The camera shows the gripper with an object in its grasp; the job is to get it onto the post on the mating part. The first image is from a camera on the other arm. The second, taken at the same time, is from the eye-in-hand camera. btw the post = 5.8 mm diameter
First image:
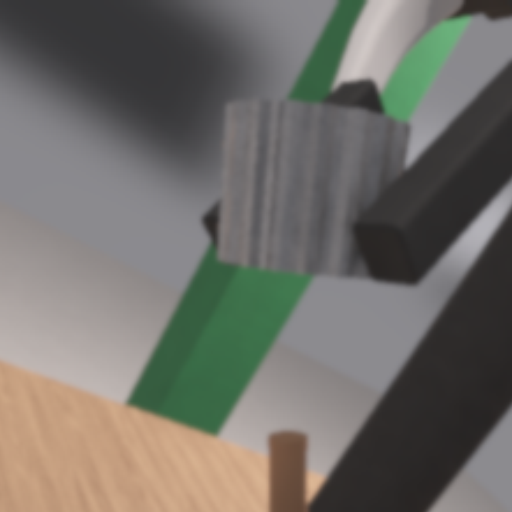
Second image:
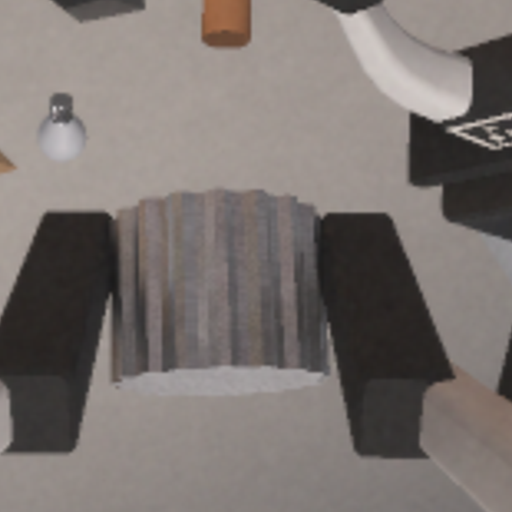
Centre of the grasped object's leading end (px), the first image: [303, 268]
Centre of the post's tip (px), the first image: [287, 436]
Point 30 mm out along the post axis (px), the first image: [288, 208]
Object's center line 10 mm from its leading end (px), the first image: [311, 186]
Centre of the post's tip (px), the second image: [226, 40]
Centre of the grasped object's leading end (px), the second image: [214, 221]
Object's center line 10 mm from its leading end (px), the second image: [217, 309]
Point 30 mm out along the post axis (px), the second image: [222, 291]
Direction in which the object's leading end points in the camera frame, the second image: [-0.03, -0.96, 0.27]
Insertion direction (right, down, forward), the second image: [0.02, -0.98, 0.19]
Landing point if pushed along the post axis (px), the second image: [218, 28]
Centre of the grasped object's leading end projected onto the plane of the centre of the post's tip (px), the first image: [301, 430]
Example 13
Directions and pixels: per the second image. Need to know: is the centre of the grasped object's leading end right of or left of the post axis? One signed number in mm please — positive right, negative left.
-1
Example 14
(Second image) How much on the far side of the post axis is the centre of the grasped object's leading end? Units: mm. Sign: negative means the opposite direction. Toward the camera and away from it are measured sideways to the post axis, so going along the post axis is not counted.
-3
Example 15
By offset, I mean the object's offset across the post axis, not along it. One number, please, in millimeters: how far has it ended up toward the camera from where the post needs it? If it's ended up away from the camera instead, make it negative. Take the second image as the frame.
+3 mm
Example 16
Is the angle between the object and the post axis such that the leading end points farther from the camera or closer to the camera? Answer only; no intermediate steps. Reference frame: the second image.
Farther
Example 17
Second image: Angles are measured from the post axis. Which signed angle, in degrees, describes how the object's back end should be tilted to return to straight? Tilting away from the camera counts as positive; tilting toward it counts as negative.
+5°
